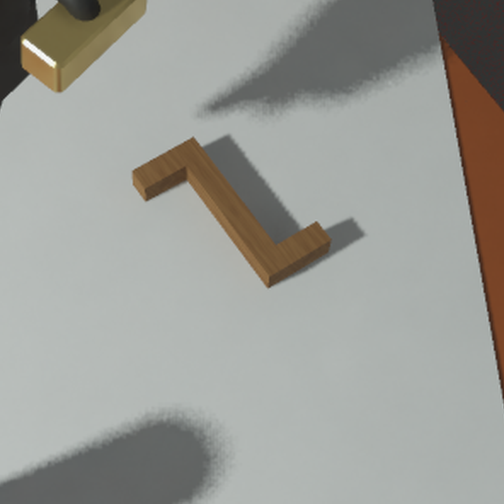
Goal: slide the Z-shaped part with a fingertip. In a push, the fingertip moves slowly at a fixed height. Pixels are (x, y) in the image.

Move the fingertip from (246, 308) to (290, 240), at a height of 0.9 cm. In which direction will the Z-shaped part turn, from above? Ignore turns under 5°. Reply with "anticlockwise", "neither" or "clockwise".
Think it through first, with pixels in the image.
In the image, it goes mostly up.
The center of mass is at (230, 211).
The push's line passes right of the center of mass.
Pushing up, right of the center of mass, turns it counterclockwise.
Answer: anticlockwise
